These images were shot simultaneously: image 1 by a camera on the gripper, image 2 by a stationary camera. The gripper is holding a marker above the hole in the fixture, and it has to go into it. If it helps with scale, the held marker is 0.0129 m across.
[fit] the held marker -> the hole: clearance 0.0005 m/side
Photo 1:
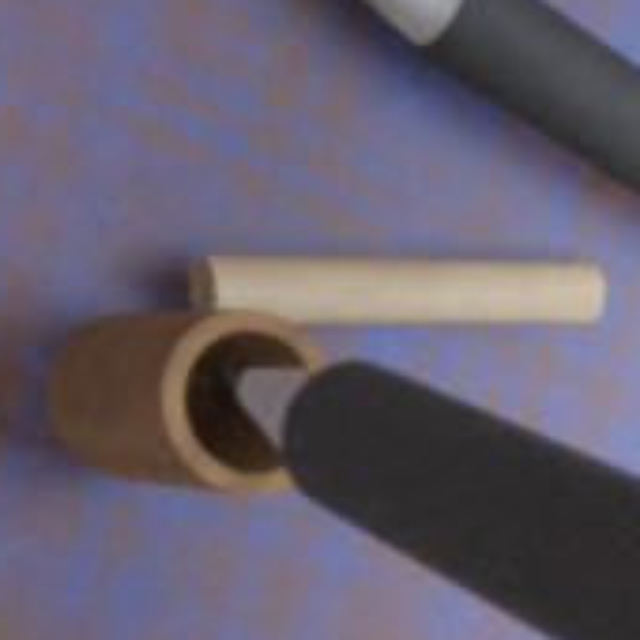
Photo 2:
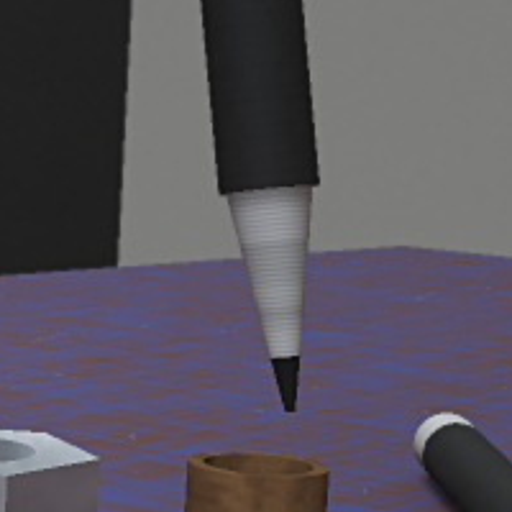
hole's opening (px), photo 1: (253, 402)
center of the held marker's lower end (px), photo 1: (230, 375)
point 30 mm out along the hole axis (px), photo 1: (400, 409)
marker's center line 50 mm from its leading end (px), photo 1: (471, 496)
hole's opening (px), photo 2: (258, 464)
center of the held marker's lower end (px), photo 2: (290, 411)
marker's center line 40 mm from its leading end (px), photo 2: (260, 97)
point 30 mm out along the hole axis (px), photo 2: (272, 225)
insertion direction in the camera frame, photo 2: [-0.05, 0.99, 0.11]
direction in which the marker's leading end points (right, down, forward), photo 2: [0.09, 1.00, 0.01]
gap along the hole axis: 6.2 mm
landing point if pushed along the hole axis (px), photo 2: (287, 460)
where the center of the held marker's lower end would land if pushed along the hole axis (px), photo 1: (203, 375)
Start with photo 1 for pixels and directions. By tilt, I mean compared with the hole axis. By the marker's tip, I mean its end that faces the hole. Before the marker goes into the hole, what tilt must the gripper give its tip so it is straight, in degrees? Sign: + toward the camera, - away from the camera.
+3°
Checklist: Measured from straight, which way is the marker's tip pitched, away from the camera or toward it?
The tip is pitched 3° away from the camera.
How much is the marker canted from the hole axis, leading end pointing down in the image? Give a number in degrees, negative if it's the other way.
-10
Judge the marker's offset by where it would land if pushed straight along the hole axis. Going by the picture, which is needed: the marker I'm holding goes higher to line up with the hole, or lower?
lower
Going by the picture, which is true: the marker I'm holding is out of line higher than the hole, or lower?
higher
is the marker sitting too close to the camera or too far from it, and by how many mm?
too close to the camera, 4.9 mm
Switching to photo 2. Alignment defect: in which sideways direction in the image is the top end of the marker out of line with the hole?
Left
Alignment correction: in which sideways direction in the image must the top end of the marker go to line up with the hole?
Right
